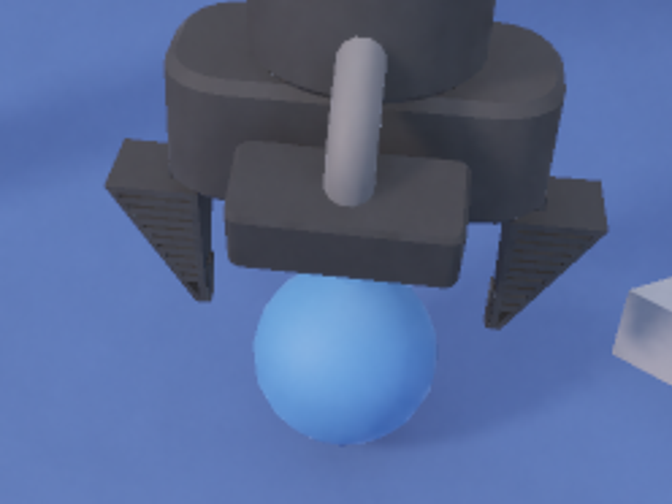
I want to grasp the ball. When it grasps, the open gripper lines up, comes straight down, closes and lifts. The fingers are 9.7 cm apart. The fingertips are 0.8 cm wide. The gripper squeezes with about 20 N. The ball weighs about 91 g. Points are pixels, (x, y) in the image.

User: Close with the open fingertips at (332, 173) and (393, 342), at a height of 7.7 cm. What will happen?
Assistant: The fingers miss it, and close on air.
